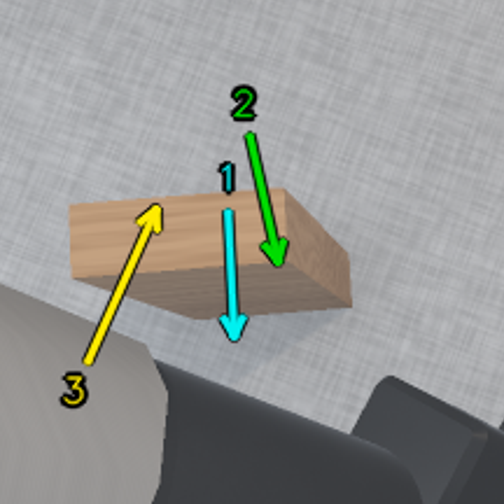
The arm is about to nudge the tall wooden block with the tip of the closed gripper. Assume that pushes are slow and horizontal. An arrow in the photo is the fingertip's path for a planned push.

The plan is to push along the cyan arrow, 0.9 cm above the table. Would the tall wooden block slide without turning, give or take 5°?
No.
